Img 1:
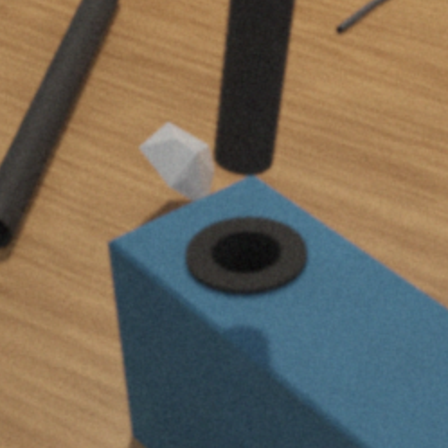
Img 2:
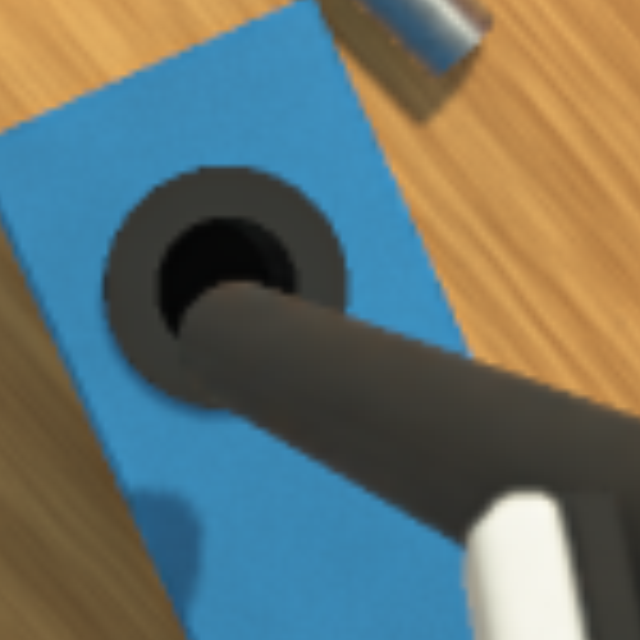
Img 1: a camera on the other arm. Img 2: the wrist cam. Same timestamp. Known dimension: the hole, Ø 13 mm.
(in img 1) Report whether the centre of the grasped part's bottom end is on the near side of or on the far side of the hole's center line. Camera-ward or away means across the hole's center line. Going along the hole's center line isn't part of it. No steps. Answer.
Near side

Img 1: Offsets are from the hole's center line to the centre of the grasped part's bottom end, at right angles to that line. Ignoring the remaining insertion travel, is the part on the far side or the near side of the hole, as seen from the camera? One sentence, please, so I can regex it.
It is on the near side.

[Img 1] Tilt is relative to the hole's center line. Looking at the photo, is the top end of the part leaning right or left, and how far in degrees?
Right, 8°

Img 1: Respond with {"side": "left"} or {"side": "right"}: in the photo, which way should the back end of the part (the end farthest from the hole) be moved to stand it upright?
{"side": "left"}
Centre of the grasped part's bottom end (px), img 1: [243, 158]
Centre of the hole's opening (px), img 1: [246, 251]
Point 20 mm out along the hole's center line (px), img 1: [242, 159]
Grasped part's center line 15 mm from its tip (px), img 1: [252, 82]
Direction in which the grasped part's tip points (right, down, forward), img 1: [-0.14, 0.74, 0.66]
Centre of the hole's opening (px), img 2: [227, 287]
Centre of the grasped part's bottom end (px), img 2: [239, 344]
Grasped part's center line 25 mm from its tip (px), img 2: [309, 376]
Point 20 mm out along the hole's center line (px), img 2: [244, 292]
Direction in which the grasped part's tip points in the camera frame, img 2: [-0.13, -0.18, 0.98]
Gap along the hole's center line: 23.1 mm
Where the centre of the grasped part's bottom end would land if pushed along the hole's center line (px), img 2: [219, 334]
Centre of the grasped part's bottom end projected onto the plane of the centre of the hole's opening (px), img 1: [248, 266]

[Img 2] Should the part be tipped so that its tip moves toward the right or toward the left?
Its tip should move toward the right.

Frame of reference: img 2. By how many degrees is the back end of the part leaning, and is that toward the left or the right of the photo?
7°, toward the right.
